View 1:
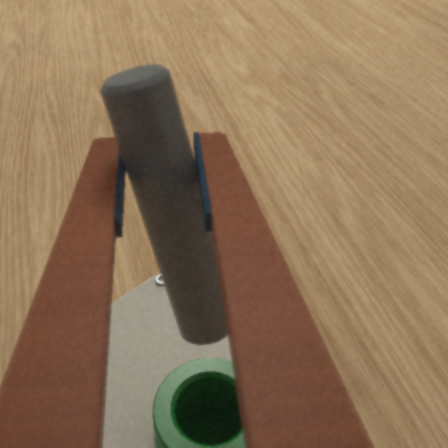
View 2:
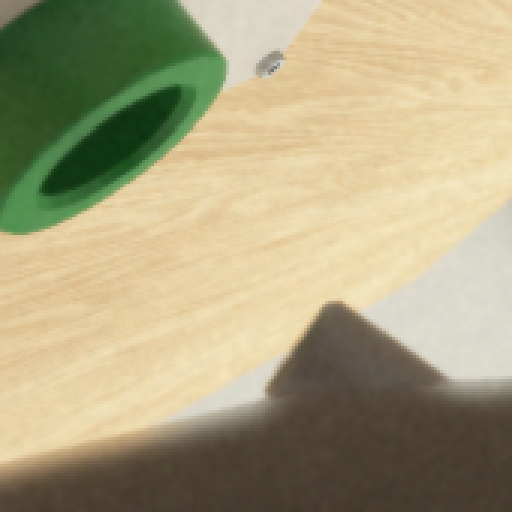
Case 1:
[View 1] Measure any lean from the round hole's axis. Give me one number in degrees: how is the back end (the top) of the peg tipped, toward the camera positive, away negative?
-8°
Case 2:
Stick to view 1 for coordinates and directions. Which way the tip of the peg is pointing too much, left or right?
It points too much to the right.
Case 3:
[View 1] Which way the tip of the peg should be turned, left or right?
It should be turned to the left.
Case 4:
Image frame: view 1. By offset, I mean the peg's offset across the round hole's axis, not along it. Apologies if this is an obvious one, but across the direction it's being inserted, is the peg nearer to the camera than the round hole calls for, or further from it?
further
